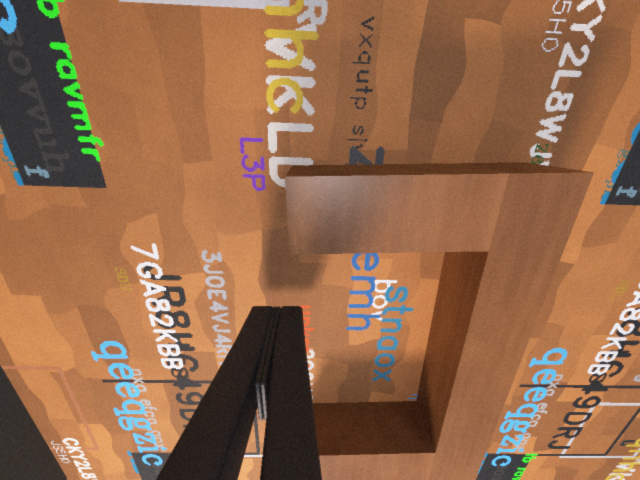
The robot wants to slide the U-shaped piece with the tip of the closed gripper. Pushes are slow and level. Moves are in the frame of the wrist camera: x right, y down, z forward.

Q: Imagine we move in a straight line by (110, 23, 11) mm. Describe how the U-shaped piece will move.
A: It slides along with almost no turn.
